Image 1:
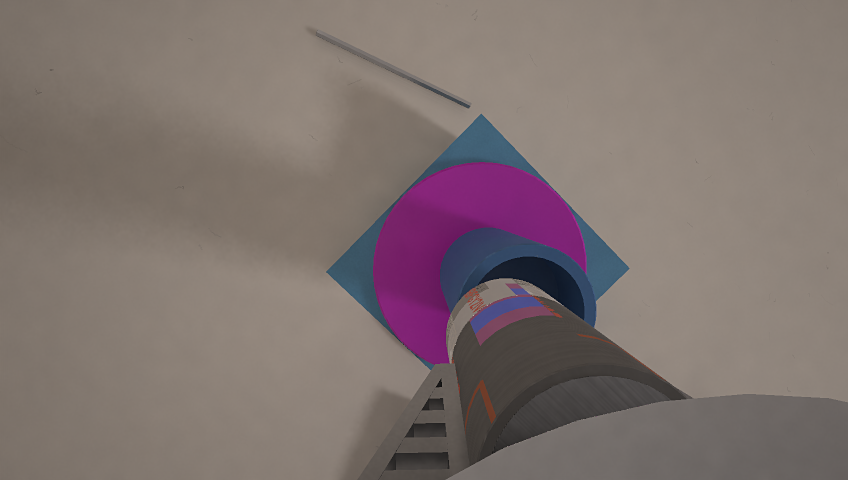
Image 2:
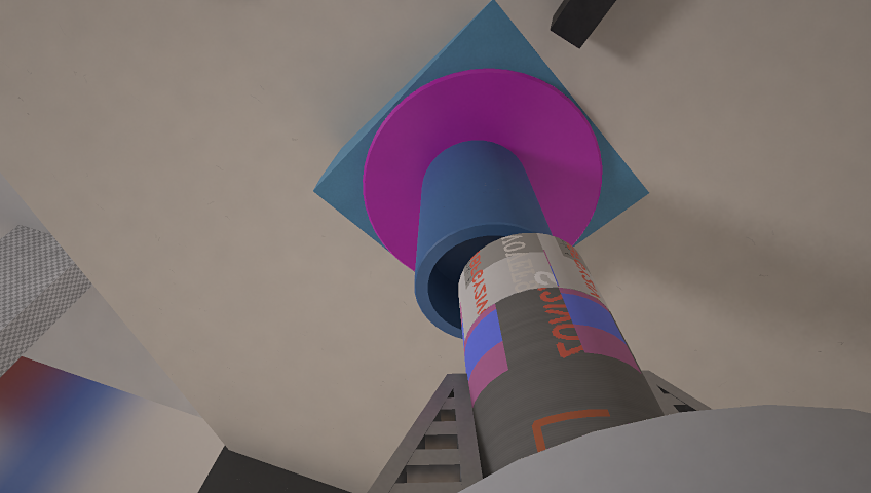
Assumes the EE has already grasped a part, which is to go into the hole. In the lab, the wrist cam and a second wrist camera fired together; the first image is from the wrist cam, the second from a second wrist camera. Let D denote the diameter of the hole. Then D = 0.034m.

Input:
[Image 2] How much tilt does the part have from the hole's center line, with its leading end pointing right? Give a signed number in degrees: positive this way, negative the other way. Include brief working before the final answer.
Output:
Leading end at (522,286)
30 mm back along its center line: (549,380)
If it were straight, that would be at (546,379)
The difference has a component of 3.5 px right
At about 5.1 px/mm, that's 3.5 / 5.1 = 0.7 mm
Its tail end leans asin(0.7 / 30) = 1° that way, so its leading end points left
Answer: -1
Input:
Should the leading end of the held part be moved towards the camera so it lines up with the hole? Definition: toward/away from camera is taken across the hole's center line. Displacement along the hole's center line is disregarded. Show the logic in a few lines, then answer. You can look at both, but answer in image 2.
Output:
Image 2: leading end at (522,286), hole at (489,288)
Image 1: leading end at (504,336), hole at (526,314)
Let g be the gap along the axis, d the offset away from image 2's camera, and s the offset to the right in image 2
s ≈ 8.4 mm
In image 2 it looks 0.6 mm out along the axis: 0.63 g + 0.78 d - 0.04 s = 0.6
In image 1 it looks 0.1 mm out along the axis: 0.38 g - 0.79 d - 0.47 s = 0.1
Solving: g = 4.9 mm, d = -2.8 mm
Answer: No
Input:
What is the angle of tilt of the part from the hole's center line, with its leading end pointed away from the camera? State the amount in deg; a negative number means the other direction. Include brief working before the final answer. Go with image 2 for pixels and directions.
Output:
If it were straight, the part would be seen about 39° from end-on
It's seen about 40° from end-on
Its tail end leans 40 - 39 = 1° away from the camera, so its leading end points towards the camera
Answer: -1
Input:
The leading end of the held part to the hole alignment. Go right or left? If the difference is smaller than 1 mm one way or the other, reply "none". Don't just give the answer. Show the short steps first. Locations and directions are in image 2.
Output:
Leading end at (522,286), hole at (489,288)
Gap along the axis ≈ 5.0 mm
Pushed straight in, it lands at (519,274)
Its miss has a component of 31.5 px right
Scale that way ≈ 3.74 px/mm
Offset = 31.5 / 3.74 = 8.4 mm
Answer: Left
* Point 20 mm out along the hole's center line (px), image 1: (550,337)
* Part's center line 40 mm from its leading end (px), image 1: (549,406)
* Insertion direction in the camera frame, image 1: [-0.04, -0.10, 0.99]
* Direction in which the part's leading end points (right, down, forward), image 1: [-0.01, -0.09, 1.00]
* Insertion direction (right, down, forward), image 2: [0.01, -0.54, 0.84]
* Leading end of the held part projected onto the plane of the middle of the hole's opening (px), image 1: (500,330)
